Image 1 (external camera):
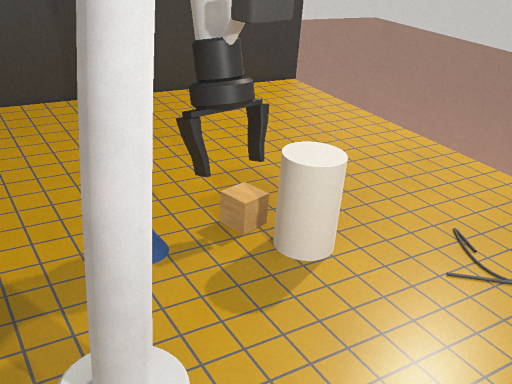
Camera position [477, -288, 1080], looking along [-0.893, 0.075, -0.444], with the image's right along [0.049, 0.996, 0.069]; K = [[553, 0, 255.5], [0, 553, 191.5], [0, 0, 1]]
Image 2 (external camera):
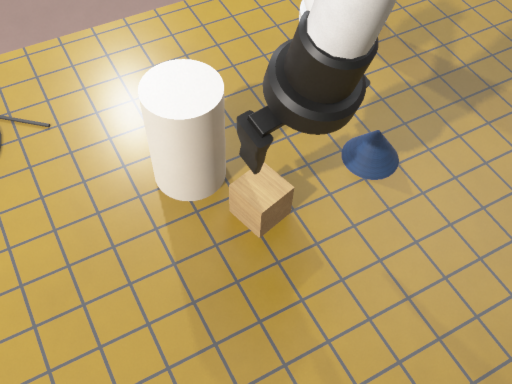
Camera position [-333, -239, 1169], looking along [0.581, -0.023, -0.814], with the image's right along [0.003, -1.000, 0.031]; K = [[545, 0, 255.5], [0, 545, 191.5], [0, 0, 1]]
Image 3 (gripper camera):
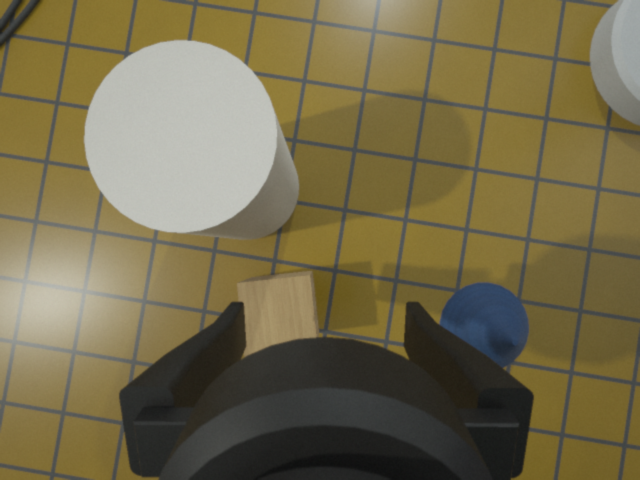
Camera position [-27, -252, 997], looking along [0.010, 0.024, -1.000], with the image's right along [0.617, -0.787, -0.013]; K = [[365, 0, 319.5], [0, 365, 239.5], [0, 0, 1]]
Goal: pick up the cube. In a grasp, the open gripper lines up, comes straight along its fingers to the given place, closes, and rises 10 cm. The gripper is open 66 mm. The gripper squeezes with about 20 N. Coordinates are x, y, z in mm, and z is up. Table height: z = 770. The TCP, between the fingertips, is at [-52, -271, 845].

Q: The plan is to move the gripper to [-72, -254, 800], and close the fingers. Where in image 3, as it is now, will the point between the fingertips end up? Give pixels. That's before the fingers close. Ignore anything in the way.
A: [275, 317]

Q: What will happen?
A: It's held firmly, and lifts cleanly.

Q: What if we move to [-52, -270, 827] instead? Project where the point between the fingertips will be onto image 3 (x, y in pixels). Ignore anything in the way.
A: [322, 315]

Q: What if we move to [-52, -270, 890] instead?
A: [319, 354]

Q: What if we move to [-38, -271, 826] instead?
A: [342, 293]
